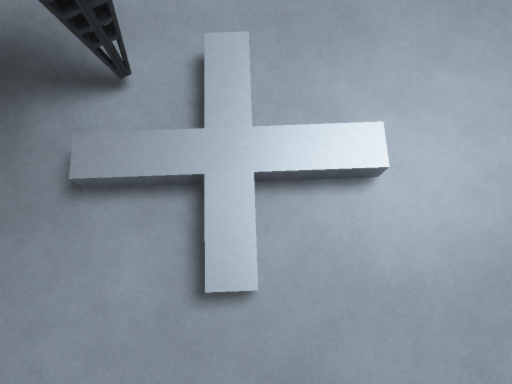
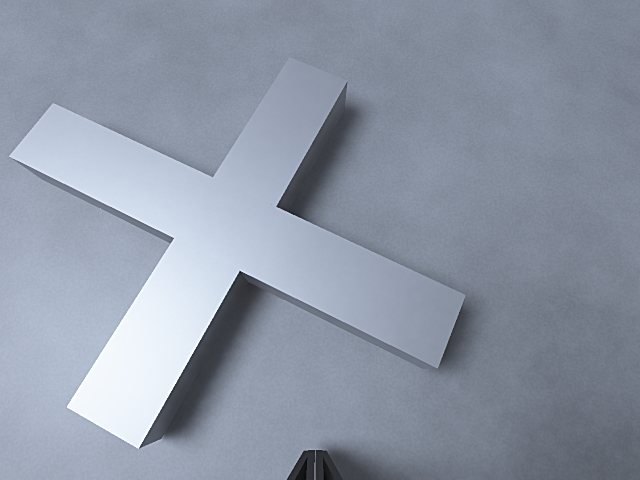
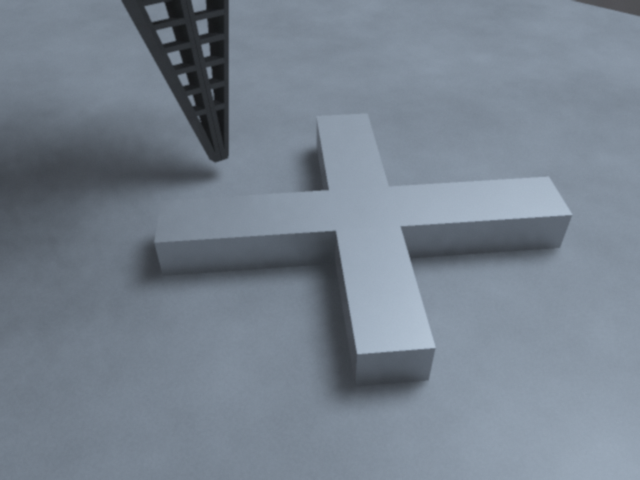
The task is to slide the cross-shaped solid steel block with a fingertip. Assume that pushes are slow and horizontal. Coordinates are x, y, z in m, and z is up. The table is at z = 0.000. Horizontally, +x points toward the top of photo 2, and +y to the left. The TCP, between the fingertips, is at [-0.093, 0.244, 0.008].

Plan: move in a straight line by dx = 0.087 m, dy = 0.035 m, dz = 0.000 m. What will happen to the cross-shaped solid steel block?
It slides along with almost no turn.
